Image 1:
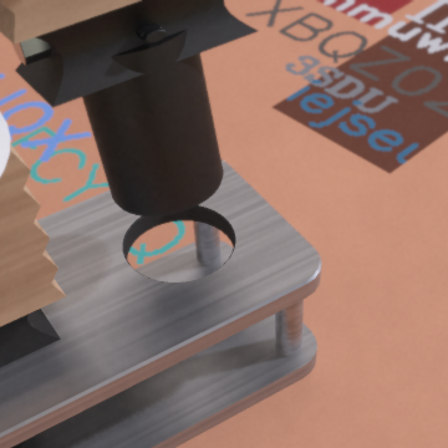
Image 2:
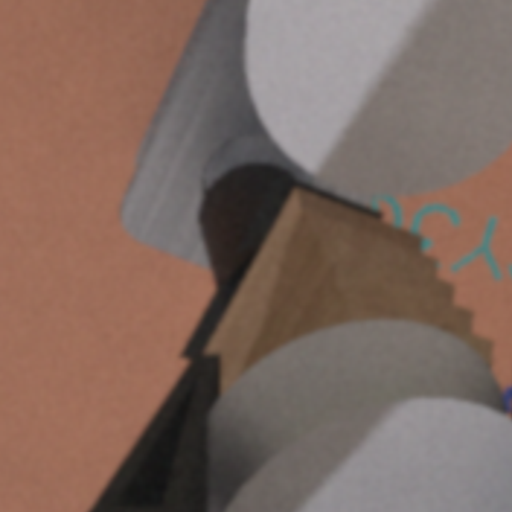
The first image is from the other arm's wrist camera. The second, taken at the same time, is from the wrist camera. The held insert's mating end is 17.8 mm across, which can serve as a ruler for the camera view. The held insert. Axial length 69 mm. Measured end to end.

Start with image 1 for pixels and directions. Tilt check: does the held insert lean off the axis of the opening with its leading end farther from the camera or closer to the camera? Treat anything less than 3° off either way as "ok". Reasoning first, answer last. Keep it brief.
If it were straight, the held insert would be seen about 51° from end-on
It's seen about 62° from end-on
Its tail end leans 62 - 51 = 11° farther from the camera, so its leading end points closer to the camera
=> closer
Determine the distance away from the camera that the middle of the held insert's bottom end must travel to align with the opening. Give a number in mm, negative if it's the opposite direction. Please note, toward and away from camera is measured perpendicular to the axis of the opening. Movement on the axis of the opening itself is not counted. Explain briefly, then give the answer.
Image 1: leading end at [168, 186], opening at [179, 241]
Image 2: leading end at [252, 210], opening at [257, 185]
Let g be the gap along the axis, d the offset away from image 1's camera, and s the offset to the right in image 1
s ≈ -0.6 mm
In image 1 it looks 8.6 mm out along the axis: 0.73 g + 0.68 d = 8.6
In image 2 it looks -0.7 mm across the axis (right is positive): 0.66 d - 0.75 s = -0.7
Solving: g = 13.4 mm, d = -1.7 mm
=> 1.7
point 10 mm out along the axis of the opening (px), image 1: [173, 195]
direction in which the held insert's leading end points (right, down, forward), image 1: [0.16, 0.74, 0.65]
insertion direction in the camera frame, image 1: [0.04, 0.63, 0.78]
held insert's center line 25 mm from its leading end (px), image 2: [287, 298]
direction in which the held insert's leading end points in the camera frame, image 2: [-0.25, -0.33, 0.91]
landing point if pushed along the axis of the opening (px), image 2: [253, 176]
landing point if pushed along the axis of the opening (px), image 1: [176, 249]
